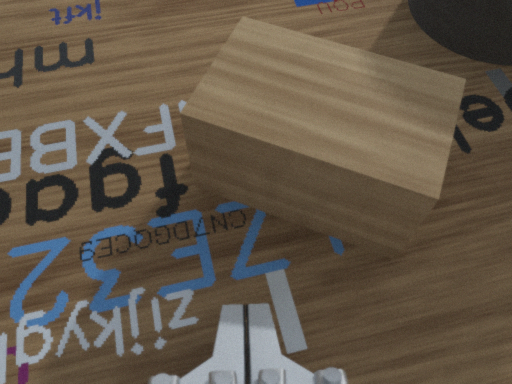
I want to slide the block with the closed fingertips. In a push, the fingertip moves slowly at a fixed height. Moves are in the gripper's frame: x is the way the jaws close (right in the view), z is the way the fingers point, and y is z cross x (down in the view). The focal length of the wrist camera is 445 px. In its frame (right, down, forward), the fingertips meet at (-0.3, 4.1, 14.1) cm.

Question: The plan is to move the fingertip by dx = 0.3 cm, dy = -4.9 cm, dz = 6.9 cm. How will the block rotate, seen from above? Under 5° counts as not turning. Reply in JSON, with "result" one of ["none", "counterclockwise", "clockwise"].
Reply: {"result": "clockwise"}
